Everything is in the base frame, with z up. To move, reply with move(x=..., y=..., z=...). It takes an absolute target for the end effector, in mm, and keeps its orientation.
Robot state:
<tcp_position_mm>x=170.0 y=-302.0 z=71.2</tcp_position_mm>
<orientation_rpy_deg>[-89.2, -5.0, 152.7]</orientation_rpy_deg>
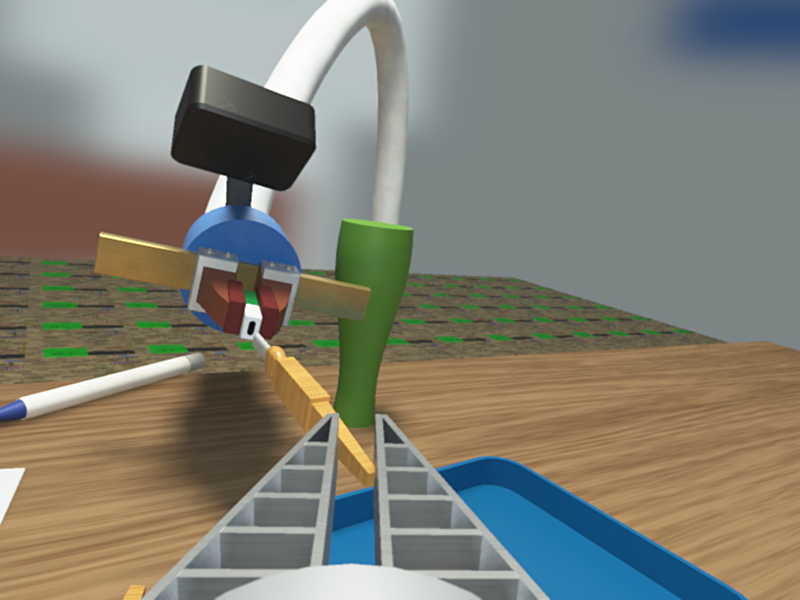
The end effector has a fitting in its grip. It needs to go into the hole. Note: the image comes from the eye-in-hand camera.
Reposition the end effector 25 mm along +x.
move(x=195.0, y=-302.0, z=71.2)
